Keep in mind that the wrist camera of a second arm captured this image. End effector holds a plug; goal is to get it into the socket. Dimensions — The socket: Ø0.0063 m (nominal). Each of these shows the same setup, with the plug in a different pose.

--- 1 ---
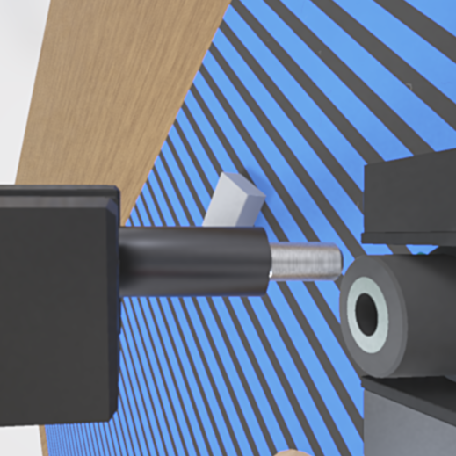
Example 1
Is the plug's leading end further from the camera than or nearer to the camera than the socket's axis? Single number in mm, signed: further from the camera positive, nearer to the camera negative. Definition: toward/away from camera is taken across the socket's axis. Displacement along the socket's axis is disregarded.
-2

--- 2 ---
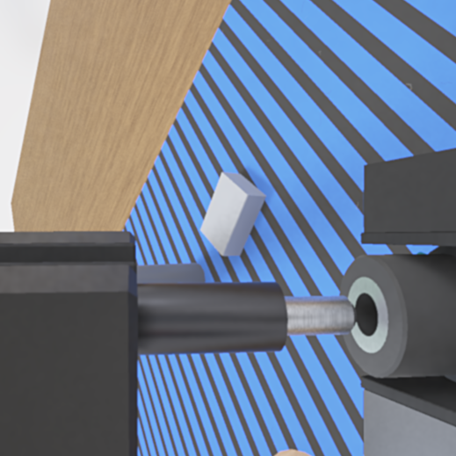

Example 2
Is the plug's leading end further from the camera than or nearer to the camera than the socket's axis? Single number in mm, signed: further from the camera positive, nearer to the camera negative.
0
